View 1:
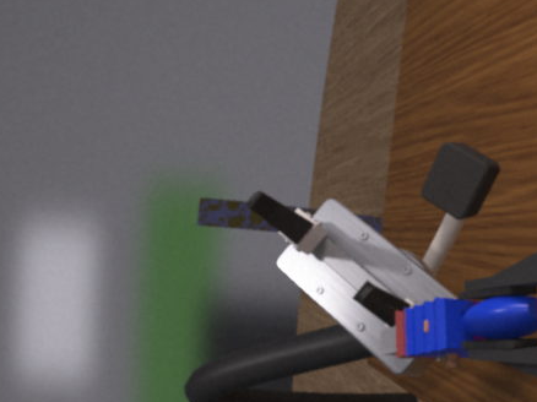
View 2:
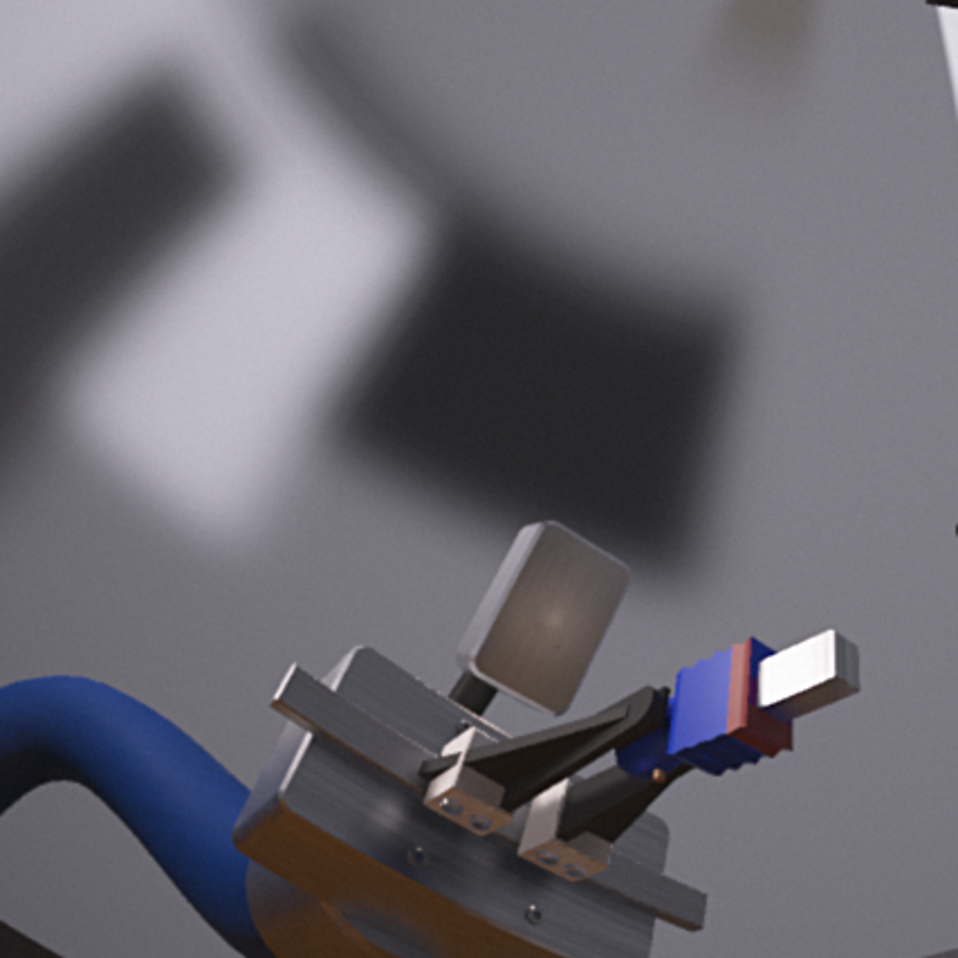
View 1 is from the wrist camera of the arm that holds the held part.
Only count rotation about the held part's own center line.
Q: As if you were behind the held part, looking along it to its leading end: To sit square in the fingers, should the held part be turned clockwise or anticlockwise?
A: Anticlockwise

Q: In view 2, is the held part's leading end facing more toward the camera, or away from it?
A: Toward
